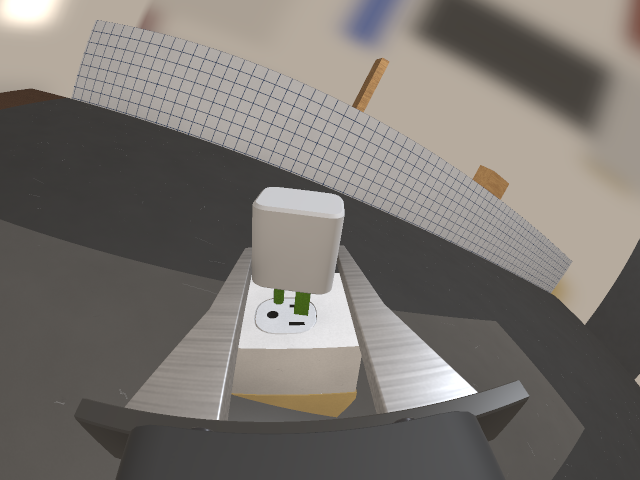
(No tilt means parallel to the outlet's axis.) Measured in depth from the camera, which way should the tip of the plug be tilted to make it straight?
Toward the camera

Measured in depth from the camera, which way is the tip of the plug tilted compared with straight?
Away from the camera

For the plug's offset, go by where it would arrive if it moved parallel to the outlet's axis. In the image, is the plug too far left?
No

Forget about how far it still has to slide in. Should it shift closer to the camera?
Yes

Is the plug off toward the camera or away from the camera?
away from the camera

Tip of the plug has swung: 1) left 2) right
1

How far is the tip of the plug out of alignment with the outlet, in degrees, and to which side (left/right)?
6 degrees, left

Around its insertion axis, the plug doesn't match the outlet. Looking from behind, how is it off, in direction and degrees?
Clockwise by 6°
